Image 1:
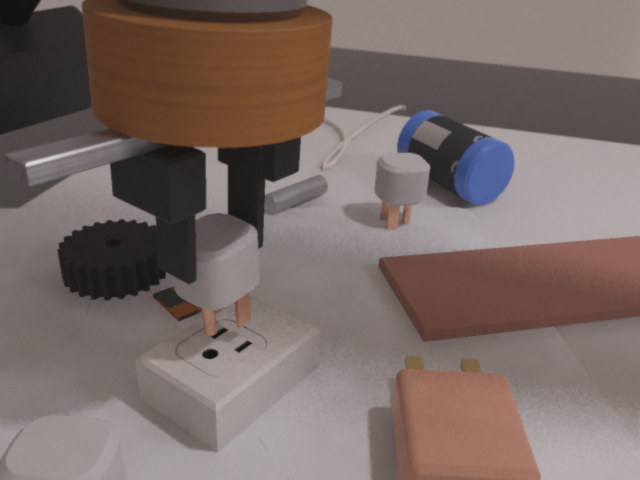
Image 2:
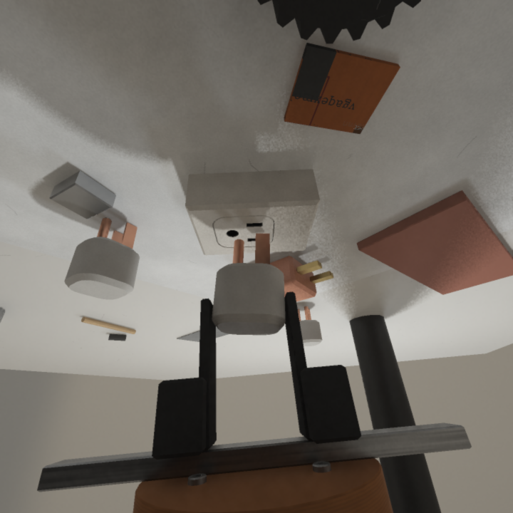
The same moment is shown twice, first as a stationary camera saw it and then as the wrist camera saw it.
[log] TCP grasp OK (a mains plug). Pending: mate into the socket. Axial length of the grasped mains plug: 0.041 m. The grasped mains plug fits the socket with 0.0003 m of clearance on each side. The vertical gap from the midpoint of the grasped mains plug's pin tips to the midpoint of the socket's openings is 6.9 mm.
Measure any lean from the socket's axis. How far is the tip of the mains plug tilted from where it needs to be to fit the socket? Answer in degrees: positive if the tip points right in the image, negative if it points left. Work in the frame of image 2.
+4°

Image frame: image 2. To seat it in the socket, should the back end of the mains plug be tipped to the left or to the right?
right
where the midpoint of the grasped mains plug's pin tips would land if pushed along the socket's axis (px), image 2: (251,229)
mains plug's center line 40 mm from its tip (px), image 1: (213,234)
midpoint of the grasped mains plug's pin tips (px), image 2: (251,241)
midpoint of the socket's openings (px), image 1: (221,346)
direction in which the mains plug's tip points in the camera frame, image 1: [-0.01, 0.85, 0.53]

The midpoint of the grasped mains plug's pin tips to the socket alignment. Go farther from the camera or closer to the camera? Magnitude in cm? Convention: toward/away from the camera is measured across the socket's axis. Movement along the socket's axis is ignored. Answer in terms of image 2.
farther, 0.29 cm

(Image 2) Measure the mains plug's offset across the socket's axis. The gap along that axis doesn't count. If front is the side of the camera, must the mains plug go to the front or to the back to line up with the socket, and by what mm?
To the back, 2.9 mm.
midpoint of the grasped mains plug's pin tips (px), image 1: (222,324)
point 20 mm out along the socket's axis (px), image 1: (219,302)

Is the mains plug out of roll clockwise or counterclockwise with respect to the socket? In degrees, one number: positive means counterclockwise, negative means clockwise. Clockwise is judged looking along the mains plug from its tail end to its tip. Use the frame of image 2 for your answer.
0
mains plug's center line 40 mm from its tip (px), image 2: (248,326)
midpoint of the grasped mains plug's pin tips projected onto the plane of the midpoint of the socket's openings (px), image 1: (222,338)
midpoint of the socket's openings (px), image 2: (244,233)

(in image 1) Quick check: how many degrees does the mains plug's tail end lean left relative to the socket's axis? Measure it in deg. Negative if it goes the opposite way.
3
